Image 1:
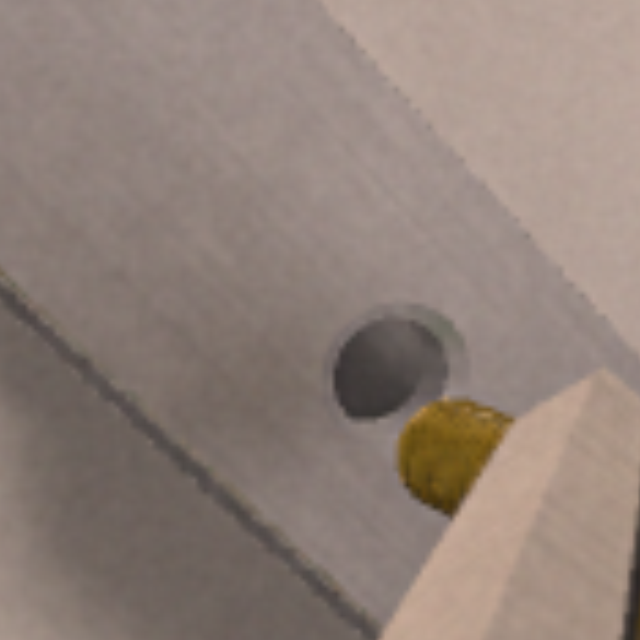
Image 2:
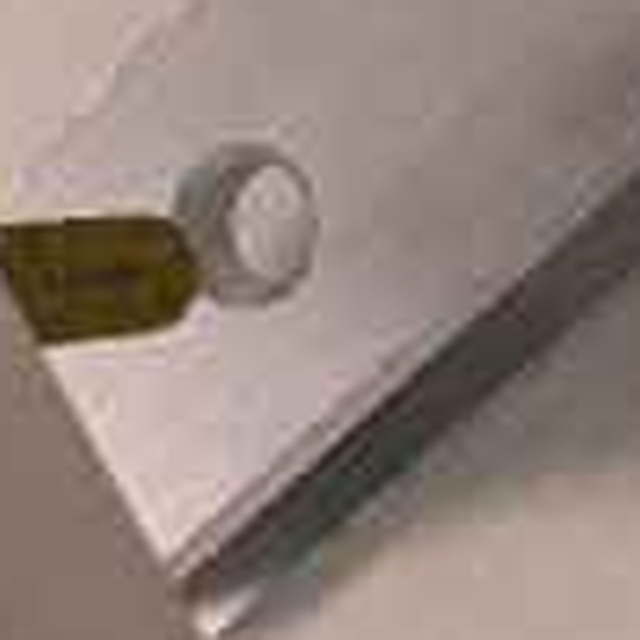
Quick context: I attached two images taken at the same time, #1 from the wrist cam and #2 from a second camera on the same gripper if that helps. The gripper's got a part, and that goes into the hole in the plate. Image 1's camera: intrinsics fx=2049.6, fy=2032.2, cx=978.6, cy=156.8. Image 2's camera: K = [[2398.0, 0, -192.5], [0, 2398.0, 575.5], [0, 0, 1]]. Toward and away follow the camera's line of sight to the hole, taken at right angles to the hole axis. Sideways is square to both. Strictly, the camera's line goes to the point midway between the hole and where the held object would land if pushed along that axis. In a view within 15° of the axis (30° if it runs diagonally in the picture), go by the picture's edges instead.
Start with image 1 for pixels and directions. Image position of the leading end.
[447, 451]

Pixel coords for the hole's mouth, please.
[397, 376]

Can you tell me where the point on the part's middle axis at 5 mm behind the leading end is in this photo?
[473, 463]

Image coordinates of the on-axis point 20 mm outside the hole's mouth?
[492, 417]

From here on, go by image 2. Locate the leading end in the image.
[149, 273]

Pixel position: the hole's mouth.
[242, 227]

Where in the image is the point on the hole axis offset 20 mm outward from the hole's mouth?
[91, 239]

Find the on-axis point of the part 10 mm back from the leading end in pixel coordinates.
[65, 282]

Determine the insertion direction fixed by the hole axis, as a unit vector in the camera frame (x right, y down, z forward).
[0.63, -0.15, 0.76]

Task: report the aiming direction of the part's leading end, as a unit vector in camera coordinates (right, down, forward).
[0.63, -0.15, 0.76]

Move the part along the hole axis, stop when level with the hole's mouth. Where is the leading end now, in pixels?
[276, 259]

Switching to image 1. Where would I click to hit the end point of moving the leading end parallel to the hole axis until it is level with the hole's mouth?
[368, 413]

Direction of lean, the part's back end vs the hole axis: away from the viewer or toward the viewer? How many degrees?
0 degrees

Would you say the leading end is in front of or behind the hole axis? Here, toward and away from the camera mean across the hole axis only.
in front

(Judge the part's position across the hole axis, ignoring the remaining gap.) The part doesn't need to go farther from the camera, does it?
Yes, it does.
